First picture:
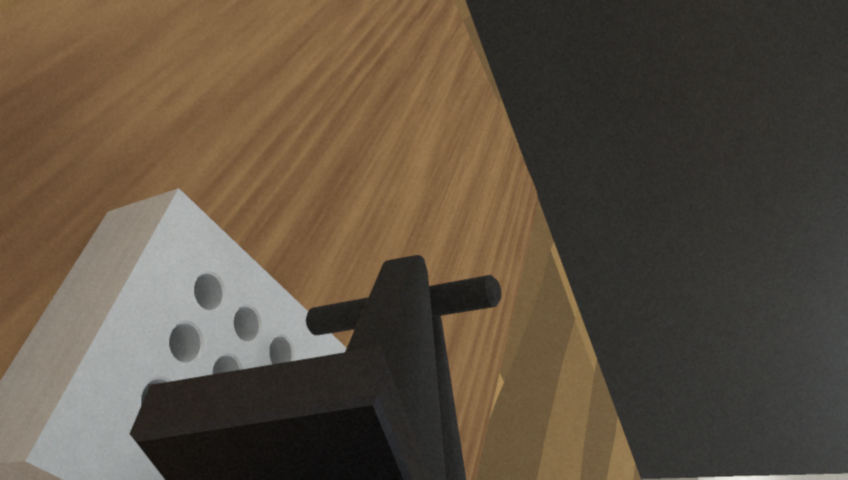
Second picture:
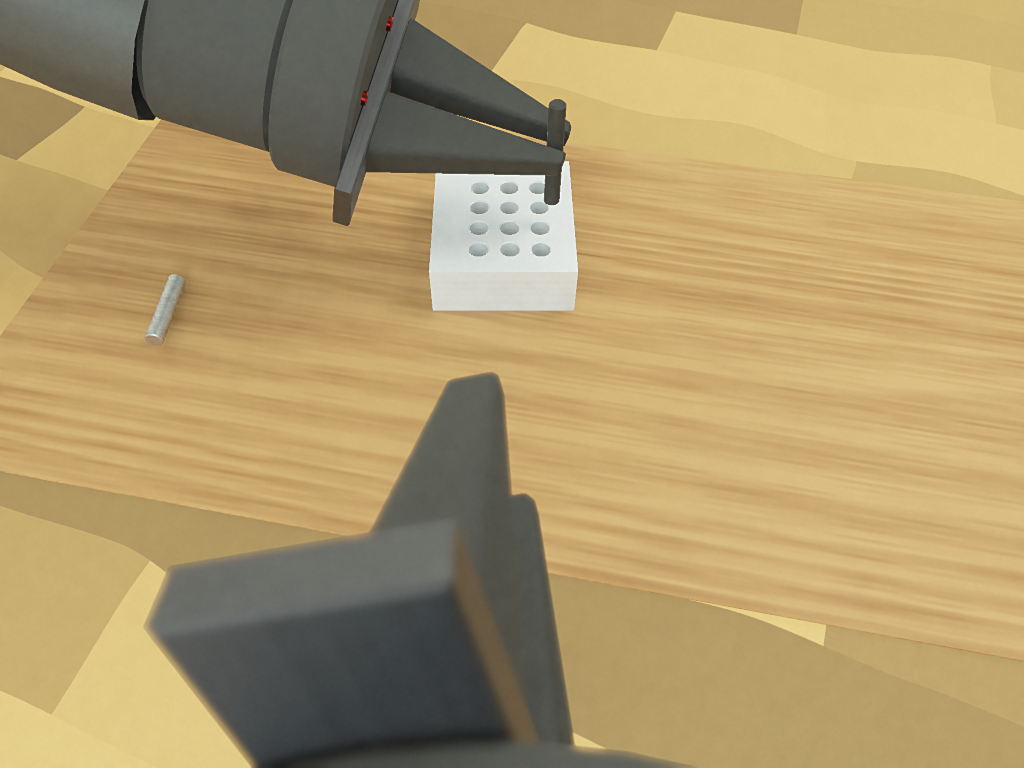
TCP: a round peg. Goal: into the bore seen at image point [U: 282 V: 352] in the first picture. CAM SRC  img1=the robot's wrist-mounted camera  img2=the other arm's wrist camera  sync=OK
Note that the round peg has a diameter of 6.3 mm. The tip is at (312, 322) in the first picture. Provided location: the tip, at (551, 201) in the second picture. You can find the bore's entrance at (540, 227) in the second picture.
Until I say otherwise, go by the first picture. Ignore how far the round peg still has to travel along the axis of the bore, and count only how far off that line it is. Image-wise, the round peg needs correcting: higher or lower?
Lower
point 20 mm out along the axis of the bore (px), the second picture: (542, 188)
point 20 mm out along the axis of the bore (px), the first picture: (353, 342)

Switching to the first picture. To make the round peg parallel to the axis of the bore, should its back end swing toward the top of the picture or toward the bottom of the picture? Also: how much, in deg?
0°
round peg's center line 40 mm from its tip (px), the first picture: (473, 294)
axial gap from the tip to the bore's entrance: 10 mm
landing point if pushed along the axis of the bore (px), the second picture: (550, 221)

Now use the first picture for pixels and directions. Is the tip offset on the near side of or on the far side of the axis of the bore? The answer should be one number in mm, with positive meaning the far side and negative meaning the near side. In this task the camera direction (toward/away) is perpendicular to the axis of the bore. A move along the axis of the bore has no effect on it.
0
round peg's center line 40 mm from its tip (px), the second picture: (557, 114)
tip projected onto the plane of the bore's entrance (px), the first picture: (277, 327)
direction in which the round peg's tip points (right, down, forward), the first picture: [-0.87, 0.19, 0.46]
